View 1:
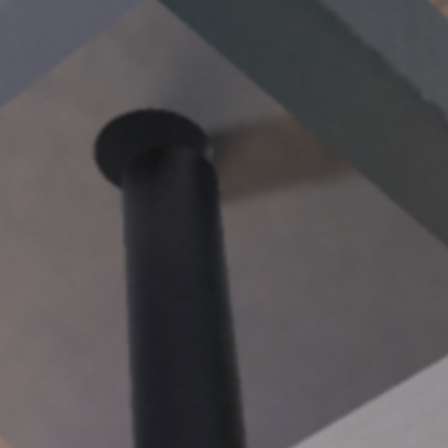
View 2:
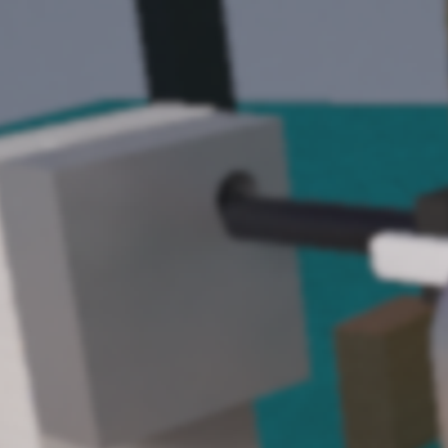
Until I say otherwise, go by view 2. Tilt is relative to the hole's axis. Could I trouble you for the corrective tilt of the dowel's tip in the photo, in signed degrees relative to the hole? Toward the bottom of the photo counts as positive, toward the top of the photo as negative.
-2°

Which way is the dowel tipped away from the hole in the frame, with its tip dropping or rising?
dropping

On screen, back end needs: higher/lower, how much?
Lower, 2°

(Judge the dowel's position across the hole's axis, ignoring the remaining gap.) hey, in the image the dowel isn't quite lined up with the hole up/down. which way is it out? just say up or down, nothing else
down

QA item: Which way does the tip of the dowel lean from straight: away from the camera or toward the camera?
The tip leans 7° toward the camera.

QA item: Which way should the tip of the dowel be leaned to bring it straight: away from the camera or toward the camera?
The tip should be leaned 7° away from the camera.
